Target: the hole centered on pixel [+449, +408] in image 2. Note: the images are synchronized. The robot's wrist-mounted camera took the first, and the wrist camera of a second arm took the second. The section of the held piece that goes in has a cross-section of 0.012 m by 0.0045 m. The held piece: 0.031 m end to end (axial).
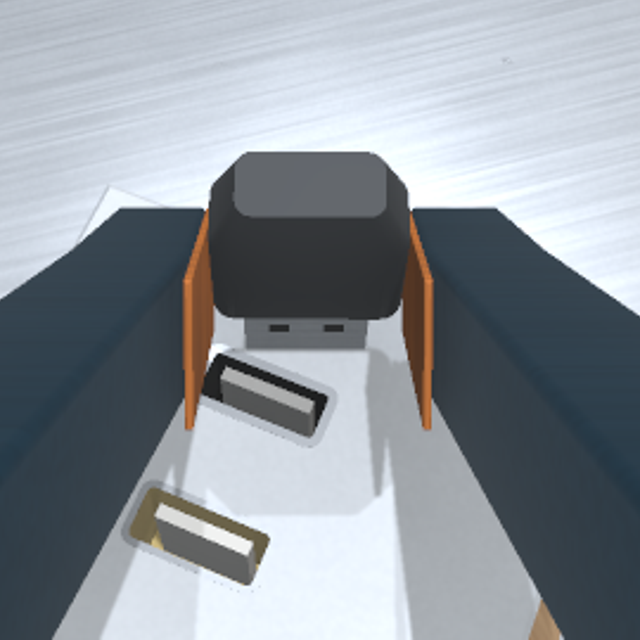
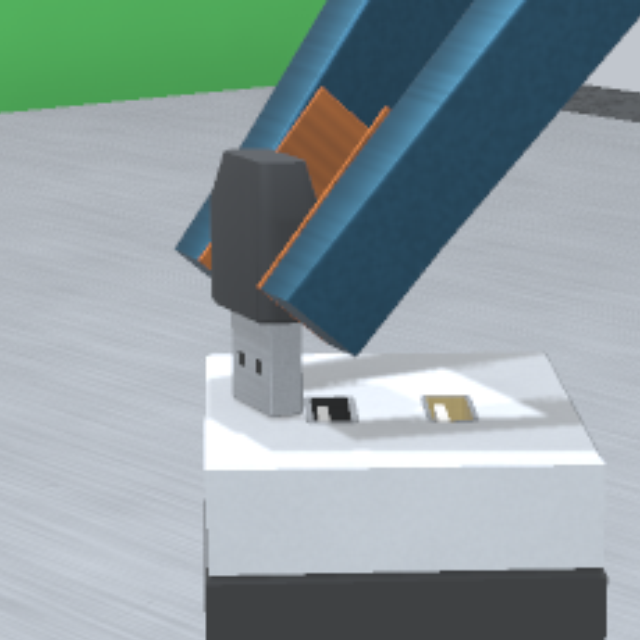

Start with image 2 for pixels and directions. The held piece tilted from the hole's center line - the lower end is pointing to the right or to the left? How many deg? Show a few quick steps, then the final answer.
Lower end at [267, 406]
30 mm back along its center line: [264, 163]
If it were straight, that would be at [261, 164]
The difference has a component of 2.5 px to the right
At about 8.3 px/mm, that's 2.5 / 8.3 = 0.3 mm
Its top leans asin(0.3 / 30) = 1° that way, so its lower end points to the left
Answer: left, 1°

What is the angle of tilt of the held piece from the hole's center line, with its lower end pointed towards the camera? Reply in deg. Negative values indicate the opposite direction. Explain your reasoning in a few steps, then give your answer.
If it were straight, the held piece would be seen about 76° from end-on
It's seen about 77° from end-on
Its top leans 77 - 76 = 1° further from the camera, so its lower end points nearer to the camera
Answer: 1

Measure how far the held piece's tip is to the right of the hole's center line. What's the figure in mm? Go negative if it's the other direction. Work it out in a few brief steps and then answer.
Lower end at [267, 406], hole at [449, 408]
Gap along the axis ≈ 0.3 mm
Pushed straight in, it lands at [267, 408]
Its miss has a component of 181.7 px to the left
Scale that way ≈ 7.95 px/mm
Offset = 181.7 / 7.95 = 22.9 mm
Answer: -22.9

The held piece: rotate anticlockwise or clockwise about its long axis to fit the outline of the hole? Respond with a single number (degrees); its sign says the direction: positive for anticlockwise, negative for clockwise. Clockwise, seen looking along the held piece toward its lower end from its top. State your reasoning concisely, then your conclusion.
Across its lower end, its midline runs from [251, 407] to [284, 404]
Matched to the hole, that would run from [249, 406] to [285, 406]
So it's rolled about 23° anticlockwise
Answer: -23
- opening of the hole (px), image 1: [199, 535]
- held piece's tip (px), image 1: [305, 329]
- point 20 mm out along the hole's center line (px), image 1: [184, 463]
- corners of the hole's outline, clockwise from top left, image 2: [425, 396], [464, 396], [474, 421], [433, 421]
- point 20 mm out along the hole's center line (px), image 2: [449, 250]
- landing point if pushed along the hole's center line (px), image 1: [305, 330]

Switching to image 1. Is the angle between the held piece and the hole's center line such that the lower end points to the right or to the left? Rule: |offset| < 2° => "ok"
ok

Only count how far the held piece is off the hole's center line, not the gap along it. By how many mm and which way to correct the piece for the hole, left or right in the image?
11.9 mm left

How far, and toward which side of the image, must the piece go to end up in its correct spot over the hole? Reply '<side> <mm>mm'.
left 11.9mm
